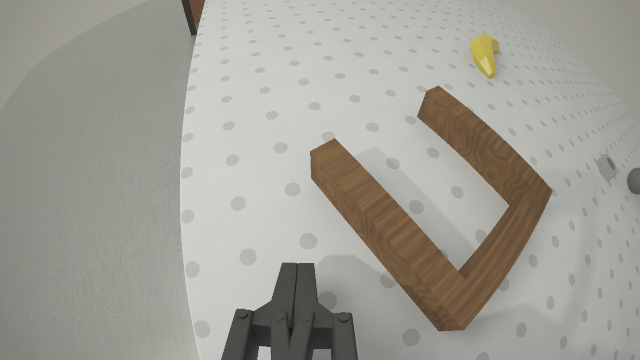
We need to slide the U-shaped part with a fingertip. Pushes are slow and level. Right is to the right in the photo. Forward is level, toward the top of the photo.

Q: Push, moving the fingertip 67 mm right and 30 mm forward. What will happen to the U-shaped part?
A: It slides along with almost no turn.

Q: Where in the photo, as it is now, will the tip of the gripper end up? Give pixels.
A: (413, 222)

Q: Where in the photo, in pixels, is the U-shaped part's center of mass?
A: (462, 201)

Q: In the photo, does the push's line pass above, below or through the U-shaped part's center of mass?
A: Through it
